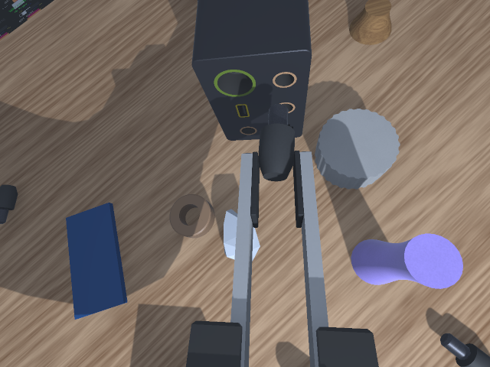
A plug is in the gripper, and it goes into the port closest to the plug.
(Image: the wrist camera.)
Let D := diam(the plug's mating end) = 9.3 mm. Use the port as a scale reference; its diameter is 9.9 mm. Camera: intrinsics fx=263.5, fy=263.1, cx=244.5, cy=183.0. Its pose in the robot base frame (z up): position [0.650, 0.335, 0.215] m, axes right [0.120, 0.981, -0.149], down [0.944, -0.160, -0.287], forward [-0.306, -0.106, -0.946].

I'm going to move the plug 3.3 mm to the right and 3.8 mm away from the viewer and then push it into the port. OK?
No. Swing the plug's back end 3.2 deg to the right and 4.0 deg away from the viewer, pivoting on its tip. Then make that move, and push it straight in.
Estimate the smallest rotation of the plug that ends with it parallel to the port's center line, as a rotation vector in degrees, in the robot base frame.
[1, 4, 3]
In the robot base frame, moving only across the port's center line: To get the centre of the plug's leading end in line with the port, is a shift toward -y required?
no
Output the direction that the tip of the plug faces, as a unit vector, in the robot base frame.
[-0.98, 0.20, -0.07]
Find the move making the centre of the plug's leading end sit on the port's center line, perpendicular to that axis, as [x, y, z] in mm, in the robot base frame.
[0.5, 3.3, -3.8]
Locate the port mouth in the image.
(284, 80)
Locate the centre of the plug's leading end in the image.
(278, 108)
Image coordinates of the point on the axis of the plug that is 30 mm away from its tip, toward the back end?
(275, 164)
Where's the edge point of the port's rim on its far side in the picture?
(284, 86)
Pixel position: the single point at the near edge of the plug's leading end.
(278, 103)
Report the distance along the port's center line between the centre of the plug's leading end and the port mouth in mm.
18.7 mm
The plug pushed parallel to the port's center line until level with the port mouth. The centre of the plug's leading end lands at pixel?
(277, 75)
